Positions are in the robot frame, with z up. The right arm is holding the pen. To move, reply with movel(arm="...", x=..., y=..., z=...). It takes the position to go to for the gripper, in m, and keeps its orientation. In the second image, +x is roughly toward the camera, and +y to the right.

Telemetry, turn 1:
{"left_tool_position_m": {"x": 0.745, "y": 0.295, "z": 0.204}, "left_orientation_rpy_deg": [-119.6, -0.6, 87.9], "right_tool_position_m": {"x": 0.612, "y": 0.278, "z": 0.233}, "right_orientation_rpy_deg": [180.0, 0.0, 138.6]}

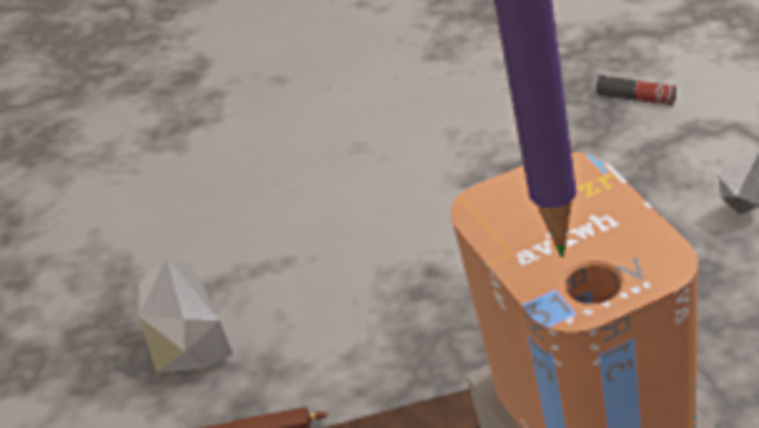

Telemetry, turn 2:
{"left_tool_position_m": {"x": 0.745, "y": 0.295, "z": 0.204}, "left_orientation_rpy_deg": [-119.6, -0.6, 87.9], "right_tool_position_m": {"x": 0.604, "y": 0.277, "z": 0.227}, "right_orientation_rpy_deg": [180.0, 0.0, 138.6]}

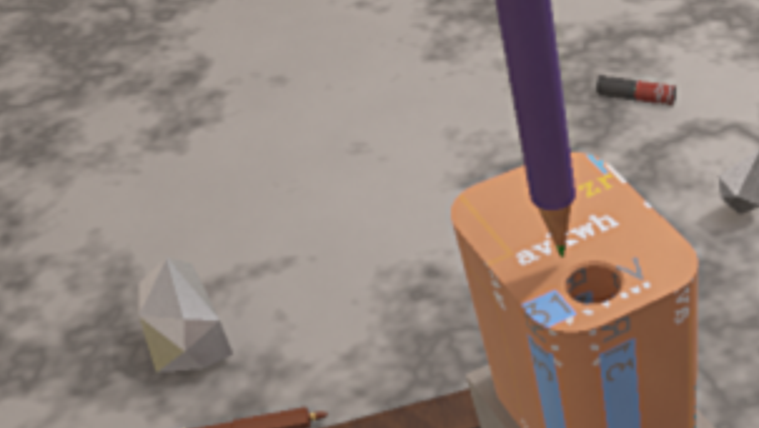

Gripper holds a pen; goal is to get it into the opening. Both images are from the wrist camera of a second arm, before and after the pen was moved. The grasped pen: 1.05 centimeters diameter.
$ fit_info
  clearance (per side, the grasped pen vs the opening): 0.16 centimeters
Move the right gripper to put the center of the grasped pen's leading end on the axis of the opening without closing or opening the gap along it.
movel(arm="right", x=0.611, y=0.284, z=0.227)
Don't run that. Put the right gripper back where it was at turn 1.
movel(arm="right", x=0.612, y=0.278, z=0.233)
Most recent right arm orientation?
[180.0, 0.0, 138.6]
